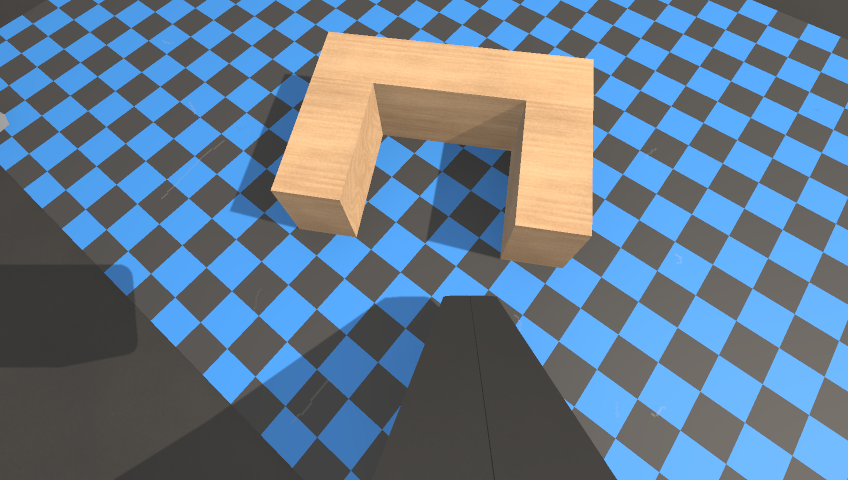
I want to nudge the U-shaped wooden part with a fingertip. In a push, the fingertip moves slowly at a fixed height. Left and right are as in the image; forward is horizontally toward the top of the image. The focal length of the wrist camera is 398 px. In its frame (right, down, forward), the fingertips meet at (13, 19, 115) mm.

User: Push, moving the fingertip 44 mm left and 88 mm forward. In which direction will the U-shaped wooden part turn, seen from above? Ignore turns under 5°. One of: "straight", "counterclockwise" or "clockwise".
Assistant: clockwise
